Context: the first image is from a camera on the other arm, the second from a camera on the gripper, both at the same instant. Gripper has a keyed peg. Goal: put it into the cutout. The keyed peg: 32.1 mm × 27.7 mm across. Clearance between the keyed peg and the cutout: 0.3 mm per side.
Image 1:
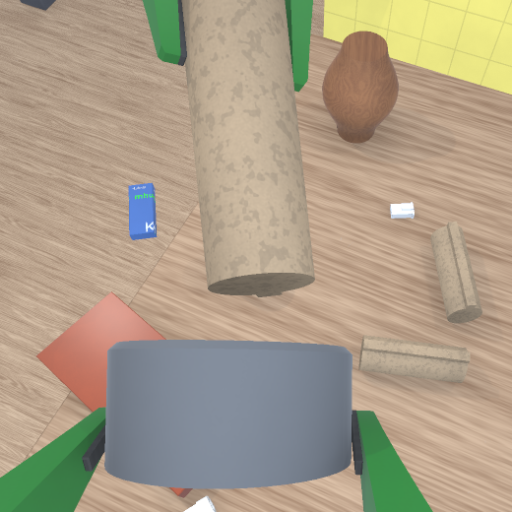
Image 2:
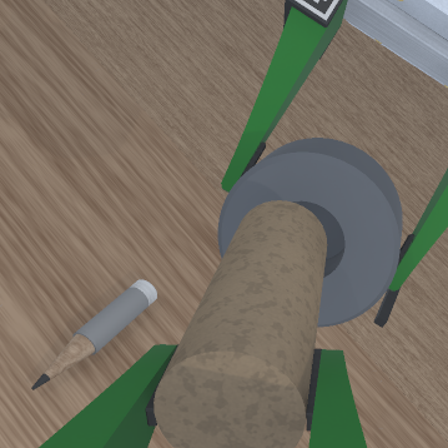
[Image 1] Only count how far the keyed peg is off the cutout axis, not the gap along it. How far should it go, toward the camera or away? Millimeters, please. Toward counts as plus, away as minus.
-3.3 mm
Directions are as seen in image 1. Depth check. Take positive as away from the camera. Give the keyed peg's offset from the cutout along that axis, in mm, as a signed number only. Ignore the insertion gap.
-3.3
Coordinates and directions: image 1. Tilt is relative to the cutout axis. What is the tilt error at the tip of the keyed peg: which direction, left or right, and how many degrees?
Right, 6.8°
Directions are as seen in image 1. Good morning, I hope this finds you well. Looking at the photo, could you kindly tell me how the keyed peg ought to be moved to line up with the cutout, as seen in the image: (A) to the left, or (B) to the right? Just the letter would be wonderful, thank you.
A
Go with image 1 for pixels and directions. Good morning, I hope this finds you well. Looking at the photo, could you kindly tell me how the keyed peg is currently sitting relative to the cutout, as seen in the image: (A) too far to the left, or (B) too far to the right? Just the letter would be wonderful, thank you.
B
